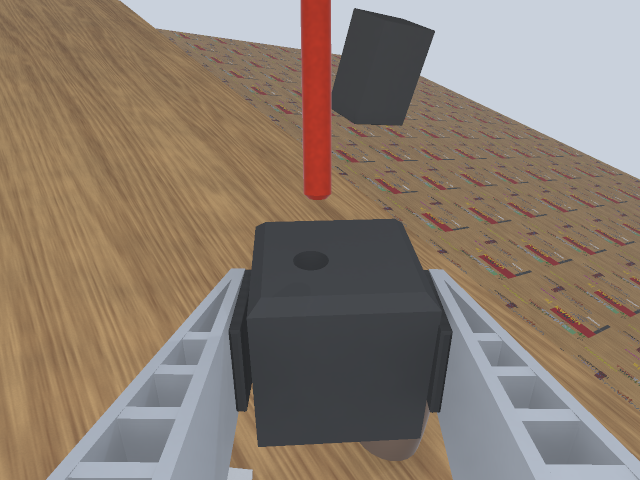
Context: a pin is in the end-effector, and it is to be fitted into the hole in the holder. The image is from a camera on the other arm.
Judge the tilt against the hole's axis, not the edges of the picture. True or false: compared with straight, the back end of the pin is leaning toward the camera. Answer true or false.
false

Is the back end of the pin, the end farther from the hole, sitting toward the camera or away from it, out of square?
Away from it

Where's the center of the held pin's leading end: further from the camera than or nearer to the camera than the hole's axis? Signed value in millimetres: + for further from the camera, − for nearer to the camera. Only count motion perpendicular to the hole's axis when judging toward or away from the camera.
-0.9
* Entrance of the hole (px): [310, 260]
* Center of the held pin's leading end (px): [317, 198]
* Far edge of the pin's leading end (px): [317, 197]
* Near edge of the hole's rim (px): [310, 270]
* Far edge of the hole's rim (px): [311, 250]
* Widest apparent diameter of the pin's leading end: 18 px
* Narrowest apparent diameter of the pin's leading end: 3 px
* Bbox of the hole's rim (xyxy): [293, 250, 328, 270]
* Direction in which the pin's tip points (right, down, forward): [0.01, 0.97, 0.24]
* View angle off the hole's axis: 57 degrees
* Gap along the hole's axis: 12.6 mm
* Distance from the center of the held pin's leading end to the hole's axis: 1.4 mm
